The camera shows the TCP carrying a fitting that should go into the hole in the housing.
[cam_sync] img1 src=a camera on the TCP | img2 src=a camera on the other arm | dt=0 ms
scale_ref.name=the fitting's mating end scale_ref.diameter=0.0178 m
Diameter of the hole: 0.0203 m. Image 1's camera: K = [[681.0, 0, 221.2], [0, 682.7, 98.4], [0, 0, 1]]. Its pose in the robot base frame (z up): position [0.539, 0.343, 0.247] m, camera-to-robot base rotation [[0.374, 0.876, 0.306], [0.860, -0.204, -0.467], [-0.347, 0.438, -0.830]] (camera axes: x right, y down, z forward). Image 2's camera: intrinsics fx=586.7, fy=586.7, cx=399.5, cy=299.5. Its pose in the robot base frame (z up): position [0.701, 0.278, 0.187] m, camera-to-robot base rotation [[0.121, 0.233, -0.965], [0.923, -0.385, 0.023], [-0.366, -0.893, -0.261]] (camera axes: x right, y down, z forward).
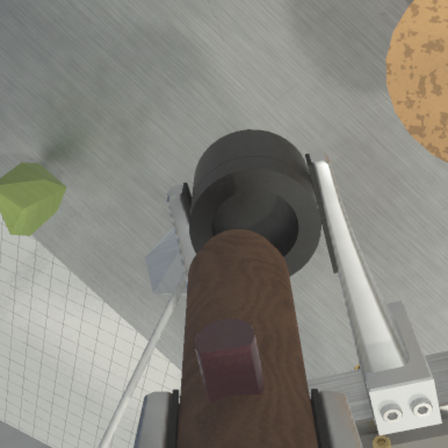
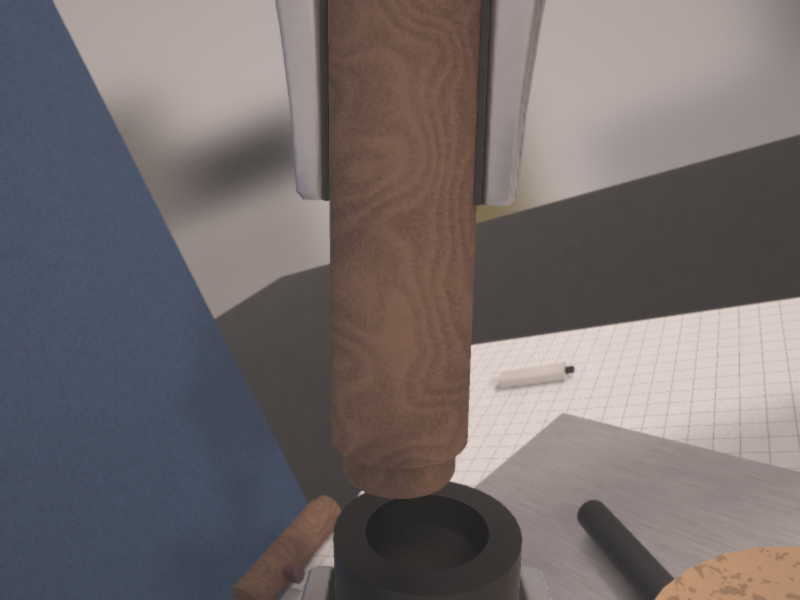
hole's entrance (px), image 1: [255, 229]
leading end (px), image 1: [237, 263]
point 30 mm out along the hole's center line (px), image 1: [261, 309]
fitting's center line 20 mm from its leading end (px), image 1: [240, 321]
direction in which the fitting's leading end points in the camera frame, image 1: [0.00, -0.32, 0.95]
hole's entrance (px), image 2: [427, 528]
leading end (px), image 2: [399, 469]
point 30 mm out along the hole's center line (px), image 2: [428, 356]
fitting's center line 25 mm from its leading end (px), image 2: [401, 317]
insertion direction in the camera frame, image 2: [0.00, 0.97, 0.23]
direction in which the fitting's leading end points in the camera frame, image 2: [-0.01, 0.98, 0.22]
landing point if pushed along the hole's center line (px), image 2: [399, 531]
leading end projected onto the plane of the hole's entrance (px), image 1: [237, 236]

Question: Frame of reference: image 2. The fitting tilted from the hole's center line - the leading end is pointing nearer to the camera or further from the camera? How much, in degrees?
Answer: 1° nearer

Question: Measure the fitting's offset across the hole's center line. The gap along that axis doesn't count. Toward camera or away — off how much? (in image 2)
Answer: 0.9 mm toward the camera.

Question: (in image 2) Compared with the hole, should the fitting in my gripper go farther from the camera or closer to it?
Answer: It should go farther from the camera.

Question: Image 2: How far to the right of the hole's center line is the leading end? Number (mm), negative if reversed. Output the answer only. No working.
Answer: -4.6

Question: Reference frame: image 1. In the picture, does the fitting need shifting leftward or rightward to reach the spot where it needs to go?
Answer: It needs shifting rightward.
